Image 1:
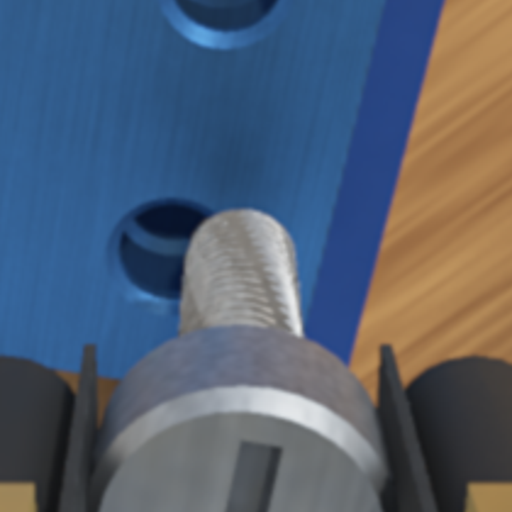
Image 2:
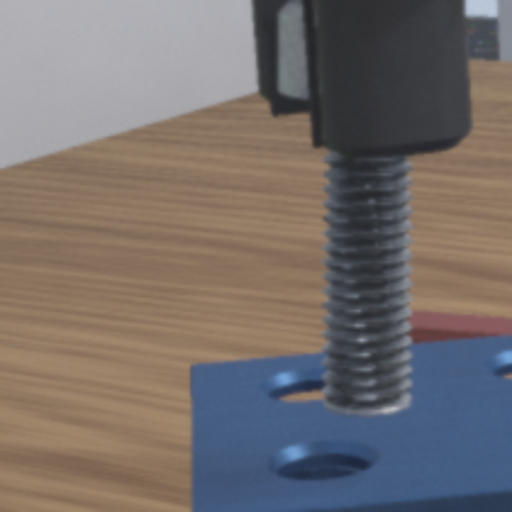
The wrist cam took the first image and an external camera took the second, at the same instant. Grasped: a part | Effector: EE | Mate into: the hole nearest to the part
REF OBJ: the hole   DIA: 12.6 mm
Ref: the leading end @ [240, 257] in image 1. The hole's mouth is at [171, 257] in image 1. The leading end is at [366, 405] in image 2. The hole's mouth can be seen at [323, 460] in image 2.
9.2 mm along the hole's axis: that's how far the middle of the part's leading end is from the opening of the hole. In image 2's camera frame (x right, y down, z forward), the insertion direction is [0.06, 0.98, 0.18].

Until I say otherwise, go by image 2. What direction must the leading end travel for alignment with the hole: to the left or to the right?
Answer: Left
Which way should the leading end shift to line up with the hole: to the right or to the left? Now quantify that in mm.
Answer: Left, 6.3 mm
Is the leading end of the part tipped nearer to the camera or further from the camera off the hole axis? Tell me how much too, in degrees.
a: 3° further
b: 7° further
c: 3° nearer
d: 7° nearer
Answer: c
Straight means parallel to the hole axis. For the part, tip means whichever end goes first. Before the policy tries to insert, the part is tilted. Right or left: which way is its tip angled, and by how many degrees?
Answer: Left, 4 degrees
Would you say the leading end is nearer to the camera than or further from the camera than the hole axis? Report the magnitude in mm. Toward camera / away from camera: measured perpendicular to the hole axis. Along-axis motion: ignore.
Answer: Nearer, 6.5 mm
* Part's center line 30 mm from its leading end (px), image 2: [367, 179]
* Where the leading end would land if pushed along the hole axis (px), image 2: [371, 472]
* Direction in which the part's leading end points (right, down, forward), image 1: [0.03, -0.30, 0.95]
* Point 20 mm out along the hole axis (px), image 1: [168, 346]
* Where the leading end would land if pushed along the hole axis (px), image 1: [238, 221]
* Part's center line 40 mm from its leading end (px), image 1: [240, 445]
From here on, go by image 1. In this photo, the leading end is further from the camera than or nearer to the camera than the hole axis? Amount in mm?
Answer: Nearer, 4.6 mm
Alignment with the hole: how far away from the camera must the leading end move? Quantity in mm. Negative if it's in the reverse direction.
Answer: 4.6
